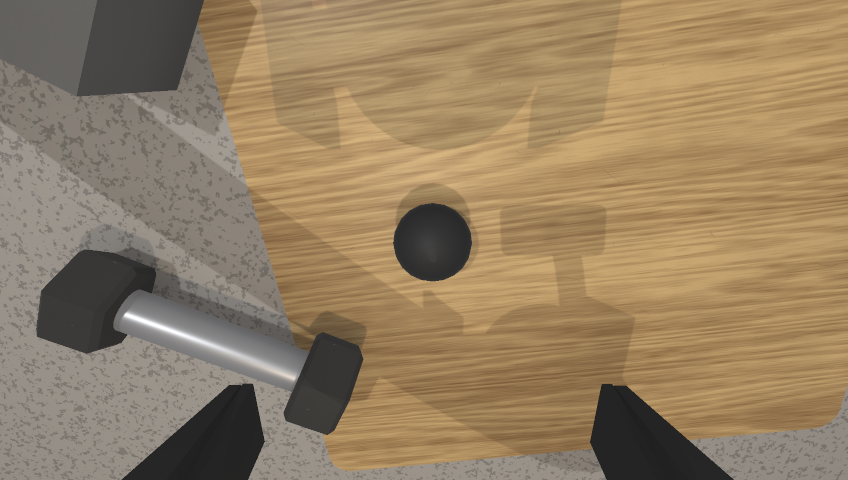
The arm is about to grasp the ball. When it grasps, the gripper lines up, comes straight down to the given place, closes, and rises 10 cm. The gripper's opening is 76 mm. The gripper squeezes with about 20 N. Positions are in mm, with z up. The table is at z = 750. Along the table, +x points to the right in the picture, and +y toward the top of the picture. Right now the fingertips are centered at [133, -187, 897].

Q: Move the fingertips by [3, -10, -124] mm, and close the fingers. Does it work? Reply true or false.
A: true
